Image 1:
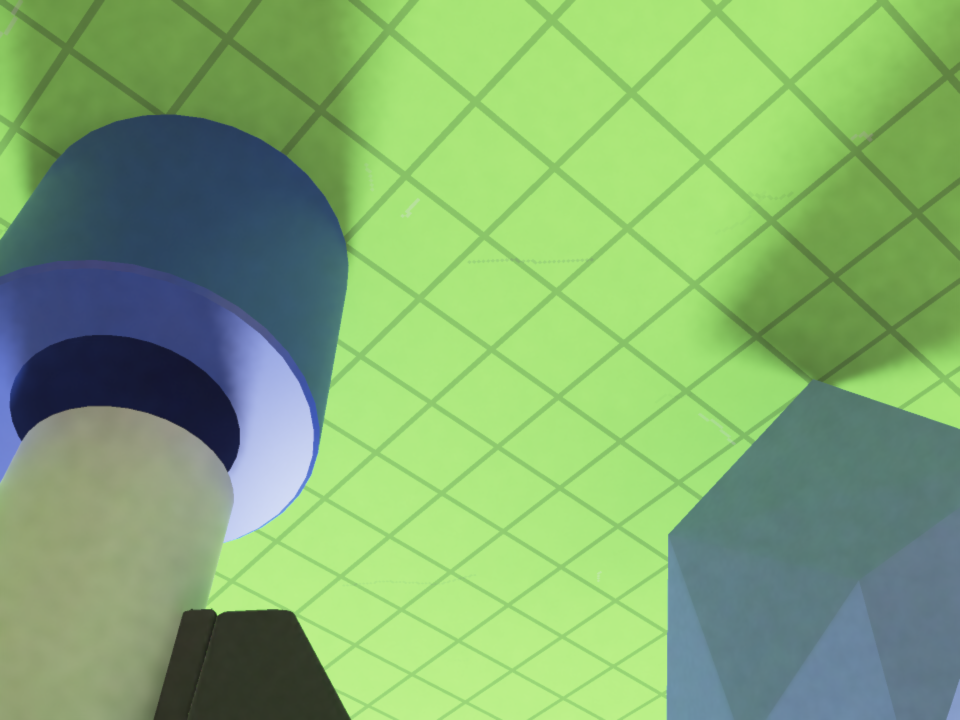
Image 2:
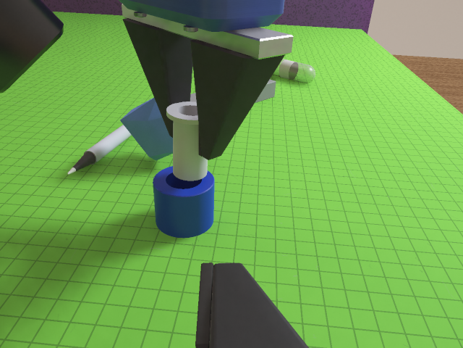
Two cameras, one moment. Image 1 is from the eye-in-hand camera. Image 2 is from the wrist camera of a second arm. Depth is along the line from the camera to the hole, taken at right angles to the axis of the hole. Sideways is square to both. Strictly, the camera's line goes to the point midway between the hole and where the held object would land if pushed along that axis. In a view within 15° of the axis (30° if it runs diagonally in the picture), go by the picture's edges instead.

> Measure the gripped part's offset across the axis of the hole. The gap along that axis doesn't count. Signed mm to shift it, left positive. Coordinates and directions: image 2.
2.9 mm

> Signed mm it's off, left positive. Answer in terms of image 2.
-2.9 mm

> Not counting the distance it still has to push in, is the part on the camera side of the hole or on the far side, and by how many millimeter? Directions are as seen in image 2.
On the far side, 1.8 mm.

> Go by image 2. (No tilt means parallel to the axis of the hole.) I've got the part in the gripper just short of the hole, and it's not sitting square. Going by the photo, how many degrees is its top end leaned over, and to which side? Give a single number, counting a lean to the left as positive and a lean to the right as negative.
-2.3°
